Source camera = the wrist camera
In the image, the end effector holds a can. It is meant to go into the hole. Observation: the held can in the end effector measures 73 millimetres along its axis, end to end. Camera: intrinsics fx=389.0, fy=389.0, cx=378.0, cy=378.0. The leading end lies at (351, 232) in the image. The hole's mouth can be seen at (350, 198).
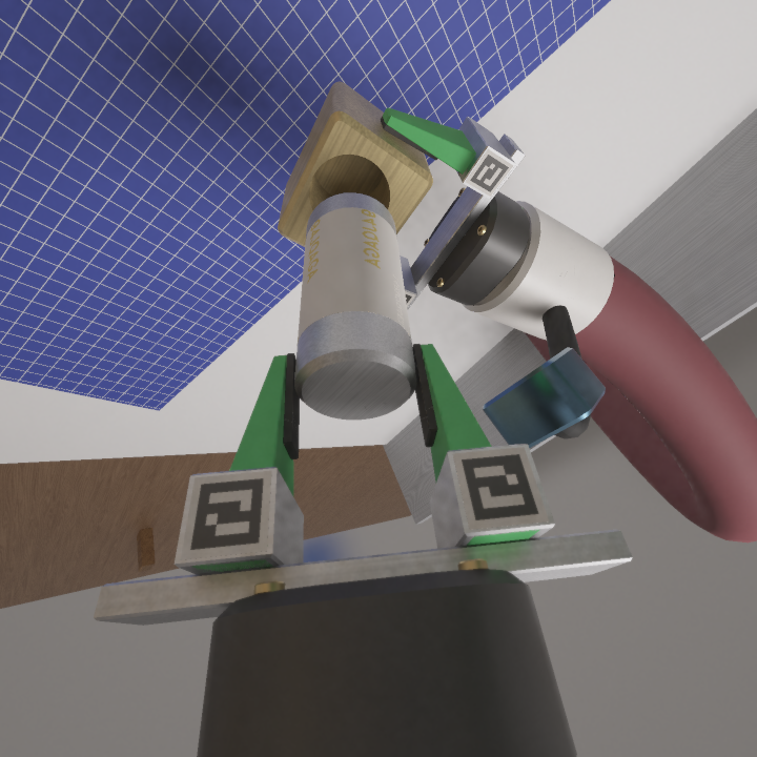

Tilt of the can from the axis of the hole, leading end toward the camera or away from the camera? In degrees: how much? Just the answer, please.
toward, 5°
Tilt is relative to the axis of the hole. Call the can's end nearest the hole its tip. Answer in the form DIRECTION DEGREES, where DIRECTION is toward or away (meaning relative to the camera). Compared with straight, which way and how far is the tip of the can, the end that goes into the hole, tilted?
toward 5
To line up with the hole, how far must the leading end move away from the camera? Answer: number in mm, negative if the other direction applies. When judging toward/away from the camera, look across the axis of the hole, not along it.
0.4
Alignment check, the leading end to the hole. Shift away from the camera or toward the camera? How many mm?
away, 0.4 mm
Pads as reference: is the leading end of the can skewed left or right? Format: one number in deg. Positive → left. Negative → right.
-2
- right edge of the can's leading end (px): (390, 232)
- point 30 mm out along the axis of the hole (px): (351, 234)
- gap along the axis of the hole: 29.1 mm
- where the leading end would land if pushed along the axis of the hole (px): (350, 197)
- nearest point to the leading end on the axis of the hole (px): (351, 233)
